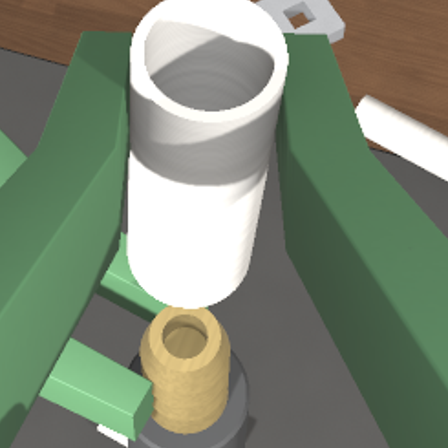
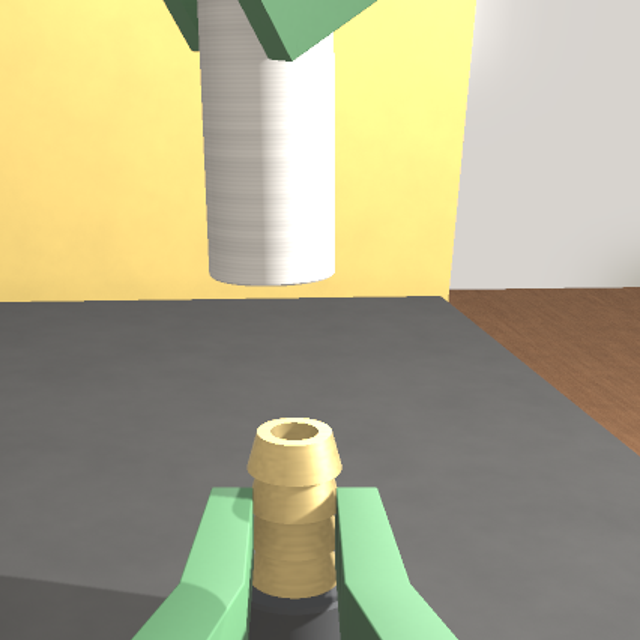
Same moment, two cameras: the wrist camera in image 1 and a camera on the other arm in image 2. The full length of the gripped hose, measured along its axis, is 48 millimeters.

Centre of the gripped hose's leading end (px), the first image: [189, 250]
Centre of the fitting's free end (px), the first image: [184, 336]
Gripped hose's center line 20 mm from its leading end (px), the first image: [196, 180]
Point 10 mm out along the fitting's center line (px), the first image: [184, 309]
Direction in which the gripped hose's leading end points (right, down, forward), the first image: [-0.05, 0.60, 0.80]
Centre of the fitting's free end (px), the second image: [294, 431]
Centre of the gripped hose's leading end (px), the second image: [272, 274]
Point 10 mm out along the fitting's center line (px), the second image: [294, 364]
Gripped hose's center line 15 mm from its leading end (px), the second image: [269, 158]
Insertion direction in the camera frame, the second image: [0.00, 0.93, 0.37]
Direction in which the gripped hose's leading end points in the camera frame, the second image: [0.02, 0.94, 0.33]
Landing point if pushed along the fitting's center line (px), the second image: [273, 433]
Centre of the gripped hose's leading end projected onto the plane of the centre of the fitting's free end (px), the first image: [189, 316]
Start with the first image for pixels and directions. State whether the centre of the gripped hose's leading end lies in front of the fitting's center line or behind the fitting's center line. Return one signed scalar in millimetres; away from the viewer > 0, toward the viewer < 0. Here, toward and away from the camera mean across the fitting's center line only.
3
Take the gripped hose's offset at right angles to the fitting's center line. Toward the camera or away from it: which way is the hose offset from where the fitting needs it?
Away
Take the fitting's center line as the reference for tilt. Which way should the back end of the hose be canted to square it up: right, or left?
It should be canted left.
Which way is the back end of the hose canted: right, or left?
It's canted right.
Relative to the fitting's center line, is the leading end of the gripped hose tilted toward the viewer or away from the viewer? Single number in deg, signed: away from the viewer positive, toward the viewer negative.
0
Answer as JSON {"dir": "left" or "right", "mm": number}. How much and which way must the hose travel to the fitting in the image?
{"dir": "left", "mm": 1}
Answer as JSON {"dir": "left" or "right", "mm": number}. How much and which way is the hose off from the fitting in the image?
{"dir": "right", "mm": 1}
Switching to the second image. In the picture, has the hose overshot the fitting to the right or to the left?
It has overshot to the left.
